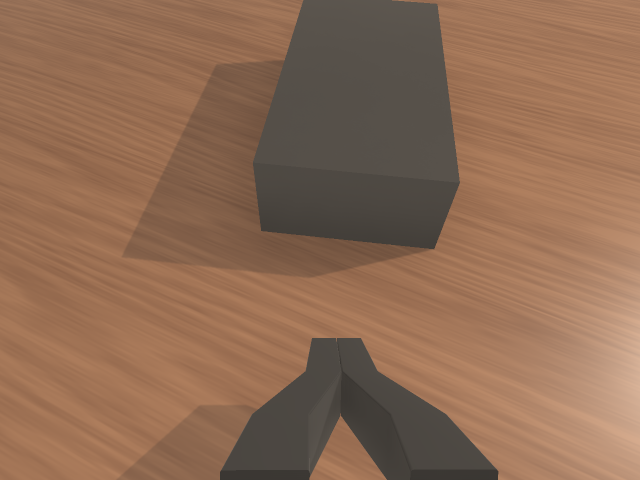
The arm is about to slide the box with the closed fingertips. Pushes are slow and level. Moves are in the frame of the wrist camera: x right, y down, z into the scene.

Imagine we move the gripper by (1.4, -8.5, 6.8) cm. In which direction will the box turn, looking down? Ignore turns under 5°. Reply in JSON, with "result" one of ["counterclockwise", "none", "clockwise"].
{"result": "none"}

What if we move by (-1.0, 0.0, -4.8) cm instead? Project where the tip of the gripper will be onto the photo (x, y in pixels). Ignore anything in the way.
(301, 412)
